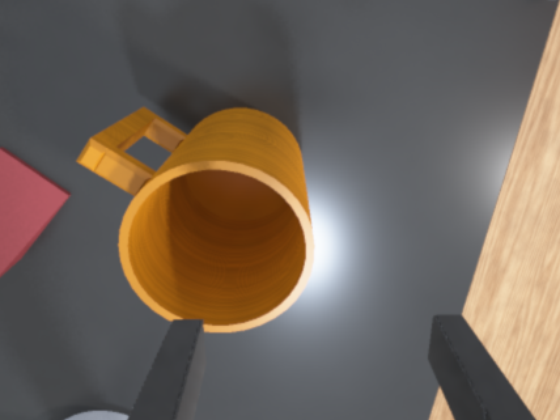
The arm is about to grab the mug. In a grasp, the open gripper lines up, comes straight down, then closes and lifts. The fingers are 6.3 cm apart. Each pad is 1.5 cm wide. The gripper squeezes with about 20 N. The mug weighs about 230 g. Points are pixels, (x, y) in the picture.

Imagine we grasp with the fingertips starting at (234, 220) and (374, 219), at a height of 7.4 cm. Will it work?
Yes
